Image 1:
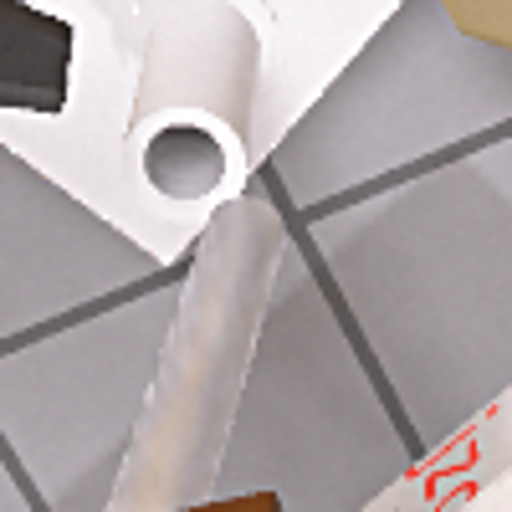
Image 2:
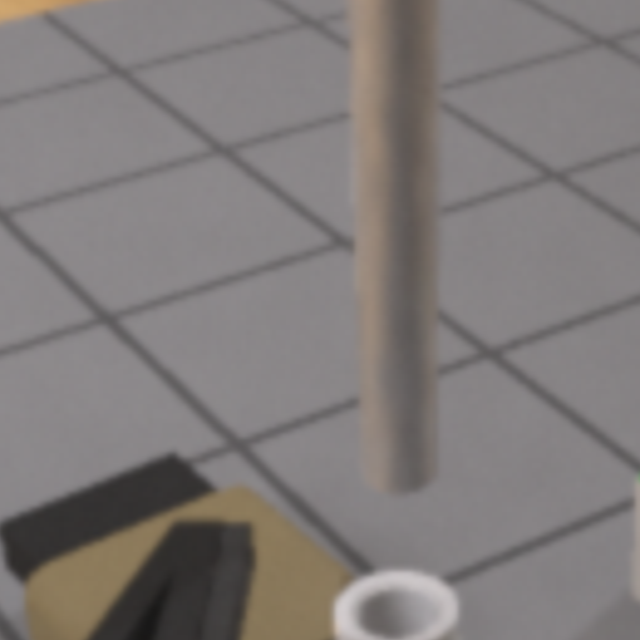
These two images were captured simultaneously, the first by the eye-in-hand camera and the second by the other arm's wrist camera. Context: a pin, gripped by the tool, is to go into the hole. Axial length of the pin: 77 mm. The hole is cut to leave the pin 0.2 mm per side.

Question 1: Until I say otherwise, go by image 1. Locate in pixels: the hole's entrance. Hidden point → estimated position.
(184, 165)
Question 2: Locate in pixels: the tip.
(246, 232)
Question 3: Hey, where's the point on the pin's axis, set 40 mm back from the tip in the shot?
(170, 465)
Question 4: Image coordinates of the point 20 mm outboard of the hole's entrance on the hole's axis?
(167, 261)
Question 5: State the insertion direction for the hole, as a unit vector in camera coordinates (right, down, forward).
[0.00, -0.51, 0.86]
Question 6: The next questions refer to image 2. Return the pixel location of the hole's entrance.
(396, 609)
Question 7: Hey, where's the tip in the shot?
(399, 468)
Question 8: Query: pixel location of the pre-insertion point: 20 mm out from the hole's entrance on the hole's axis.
(387, 424)
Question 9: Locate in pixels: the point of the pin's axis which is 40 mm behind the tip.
(394, 71)
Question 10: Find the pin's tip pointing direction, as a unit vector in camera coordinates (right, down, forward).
[-0.03, 0.78, 0.62]
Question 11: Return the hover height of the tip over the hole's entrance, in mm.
11.1 mm
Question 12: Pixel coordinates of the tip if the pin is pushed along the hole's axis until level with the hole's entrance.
(404, 567)
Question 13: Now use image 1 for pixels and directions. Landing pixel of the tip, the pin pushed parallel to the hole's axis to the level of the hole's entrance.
(252, 180)
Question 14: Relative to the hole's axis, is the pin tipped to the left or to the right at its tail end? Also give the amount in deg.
left, 5 degrees
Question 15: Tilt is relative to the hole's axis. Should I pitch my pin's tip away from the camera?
Yes.
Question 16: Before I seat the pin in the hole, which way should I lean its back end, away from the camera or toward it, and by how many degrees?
Toward the camera, by 2 degrees.
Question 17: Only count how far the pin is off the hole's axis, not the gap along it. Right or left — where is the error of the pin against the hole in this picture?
Right
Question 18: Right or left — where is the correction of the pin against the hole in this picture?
Left
